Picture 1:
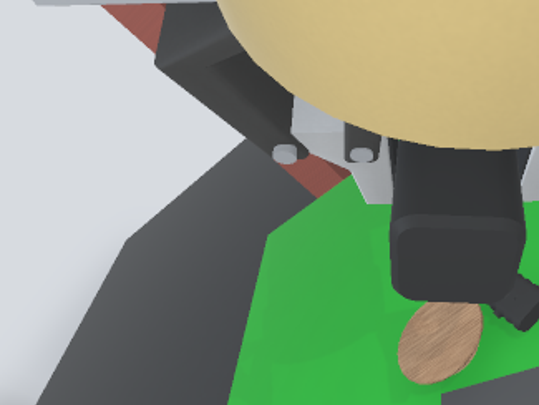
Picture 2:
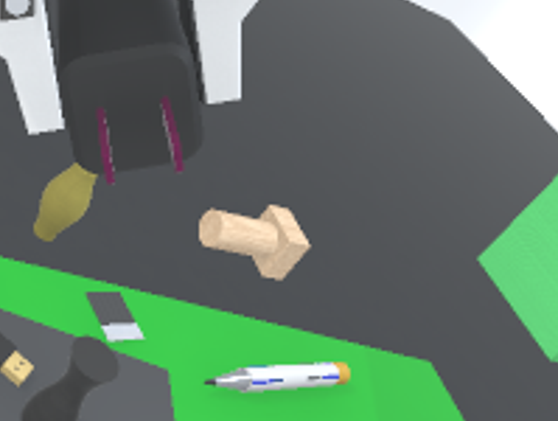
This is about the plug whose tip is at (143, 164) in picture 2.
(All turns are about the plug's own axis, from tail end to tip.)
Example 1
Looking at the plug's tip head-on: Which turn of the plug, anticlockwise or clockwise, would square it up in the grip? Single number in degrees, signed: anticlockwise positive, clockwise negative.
-2

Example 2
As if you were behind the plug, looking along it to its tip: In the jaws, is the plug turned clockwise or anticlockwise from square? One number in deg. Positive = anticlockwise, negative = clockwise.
-2

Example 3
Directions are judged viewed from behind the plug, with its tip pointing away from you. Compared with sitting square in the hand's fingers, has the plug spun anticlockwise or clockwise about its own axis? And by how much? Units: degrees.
2 degrees clockwise
